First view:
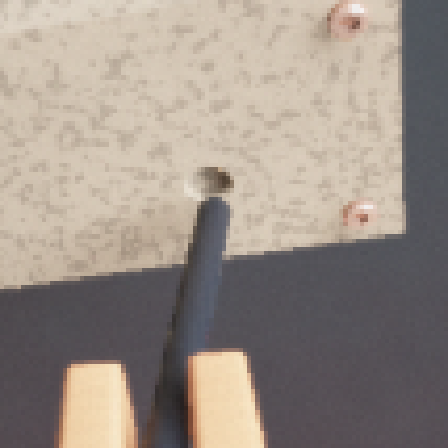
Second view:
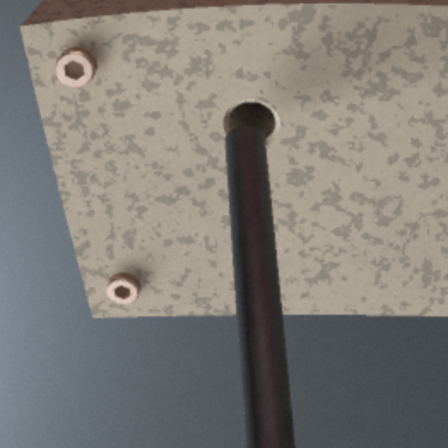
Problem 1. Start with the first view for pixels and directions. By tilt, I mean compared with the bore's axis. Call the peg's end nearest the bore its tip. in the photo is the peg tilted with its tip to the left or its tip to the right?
right
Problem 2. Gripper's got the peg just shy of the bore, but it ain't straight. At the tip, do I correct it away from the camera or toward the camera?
Toward
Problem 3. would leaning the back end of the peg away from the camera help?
yes
